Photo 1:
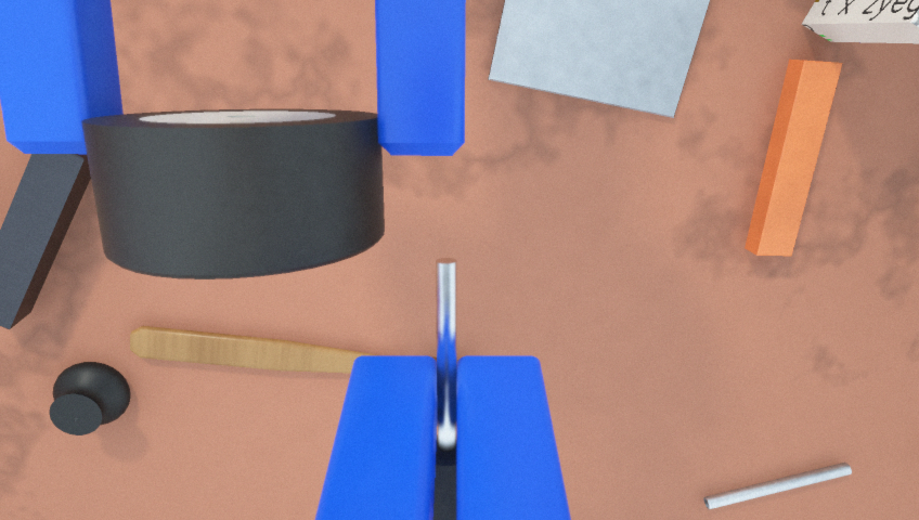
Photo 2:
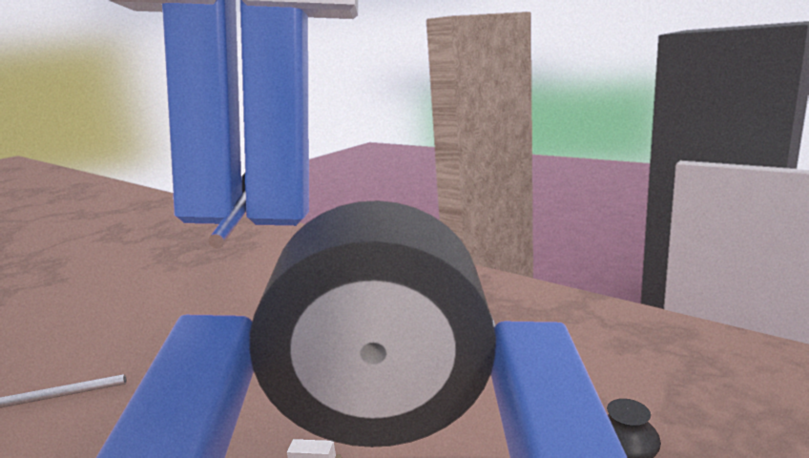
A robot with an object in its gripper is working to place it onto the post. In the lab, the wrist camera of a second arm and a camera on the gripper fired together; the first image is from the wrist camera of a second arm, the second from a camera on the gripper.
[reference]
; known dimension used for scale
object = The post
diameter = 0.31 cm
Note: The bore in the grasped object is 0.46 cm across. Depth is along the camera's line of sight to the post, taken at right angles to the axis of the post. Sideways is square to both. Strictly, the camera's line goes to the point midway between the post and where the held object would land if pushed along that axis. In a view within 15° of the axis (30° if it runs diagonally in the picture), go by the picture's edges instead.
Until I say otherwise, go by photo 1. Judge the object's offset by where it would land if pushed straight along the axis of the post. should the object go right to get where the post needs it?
yes

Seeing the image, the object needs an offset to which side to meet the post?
The right

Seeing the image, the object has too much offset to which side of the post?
The left

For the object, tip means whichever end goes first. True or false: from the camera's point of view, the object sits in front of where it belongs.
False
